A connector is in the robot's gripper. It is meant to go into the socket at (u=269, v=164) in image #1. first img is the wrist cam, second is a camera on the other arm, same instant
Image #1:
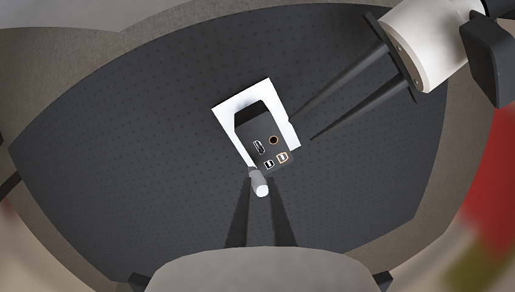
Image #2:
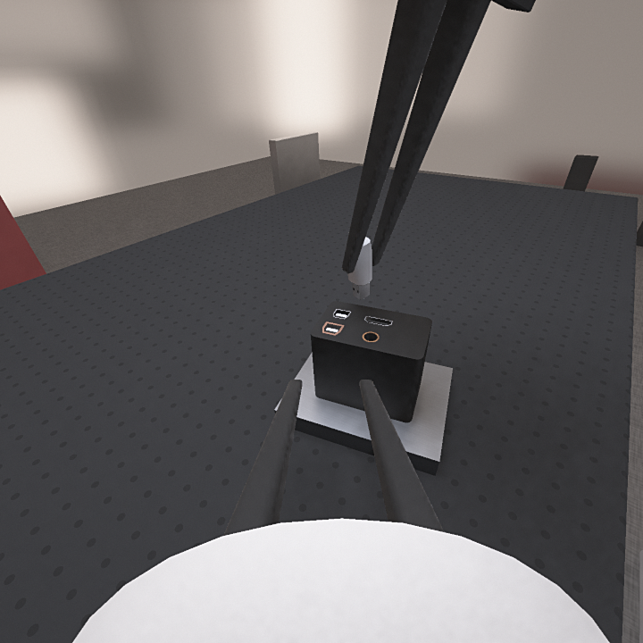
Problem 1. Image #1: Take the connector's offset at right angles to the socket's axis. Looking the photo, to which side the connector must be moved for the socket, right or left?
Right

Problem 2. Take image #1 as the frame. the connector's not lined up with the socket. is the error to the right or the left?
to the left

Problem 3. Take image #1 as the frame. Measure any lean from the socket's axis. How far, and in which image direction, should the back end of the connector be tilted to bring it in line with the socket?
9° to the left

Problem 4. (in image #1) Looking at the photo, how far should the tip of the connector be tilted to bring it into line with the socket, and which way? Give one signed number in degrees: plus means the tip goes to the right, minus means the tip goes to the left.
9°

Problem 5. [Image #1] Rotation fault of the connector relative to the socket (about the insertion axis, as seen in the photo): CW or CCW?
CW

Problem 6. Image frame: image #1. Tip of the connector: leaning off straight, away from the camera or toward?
Away

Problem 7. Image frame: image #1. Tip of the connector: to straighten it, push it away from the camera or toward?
Toward
